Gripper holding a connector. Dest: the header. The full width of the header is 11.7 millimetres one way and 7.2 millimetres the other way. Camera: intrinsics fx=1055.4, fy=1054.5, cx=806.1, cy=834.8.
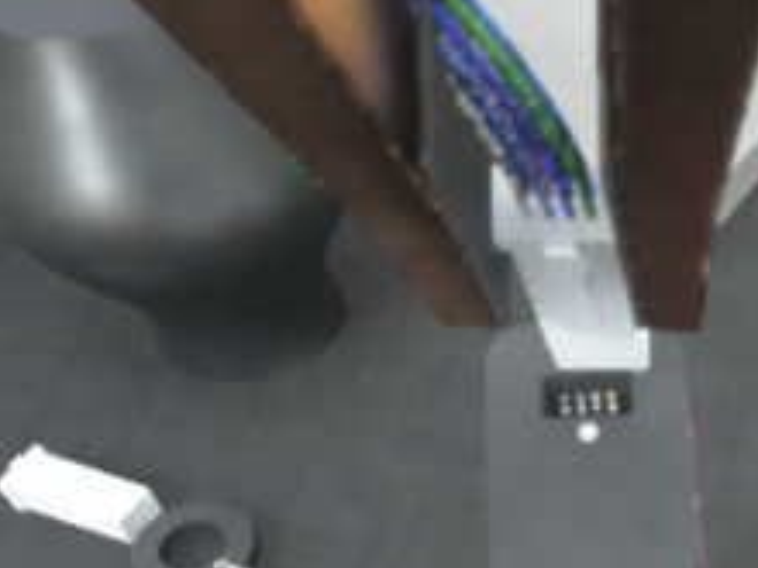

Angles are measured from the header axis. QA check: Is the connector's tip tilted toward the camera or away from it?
The tip is tilted 21° away from the camera.
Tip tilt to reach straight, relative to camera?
21° toward the camera.
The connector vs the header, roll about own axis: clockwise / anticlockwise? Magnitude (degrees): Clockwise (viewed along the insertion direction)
clockwise, 5°
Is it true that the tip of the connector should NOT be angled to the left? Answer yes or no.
no
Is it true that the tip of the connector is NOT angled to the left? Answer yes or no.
yes
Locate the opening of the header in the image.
[586, 394]
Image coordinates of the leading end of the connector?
[602, 343]
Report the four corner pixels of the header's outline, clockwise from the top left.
[540, 375], [630, 370], [633, 413], [542, 418]
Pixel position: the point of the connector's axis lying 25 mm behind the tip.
[567, 229]
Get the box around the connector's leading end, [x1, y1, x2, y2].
[557, 315, 647, 370]
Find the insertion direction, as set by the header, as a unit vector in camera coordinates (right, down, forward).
[-0.05, 0.35, 0.93]
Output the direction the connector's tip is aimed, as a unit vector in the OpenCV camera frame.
[-0.06, -0.02, 1.00]
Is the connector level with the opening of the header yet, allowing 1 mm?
no
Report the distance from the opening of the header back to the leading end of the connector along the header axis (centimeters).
0.84 cm
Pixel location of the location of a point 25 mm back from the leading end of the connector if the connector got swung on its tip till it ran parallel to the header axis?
[570, 147]
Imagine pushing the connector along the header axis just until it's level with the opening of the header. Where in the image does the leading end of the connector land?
[611, 393]
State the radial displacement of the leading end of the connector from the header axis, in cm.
0.31 cm
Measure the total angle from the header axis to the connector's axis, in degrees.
21°
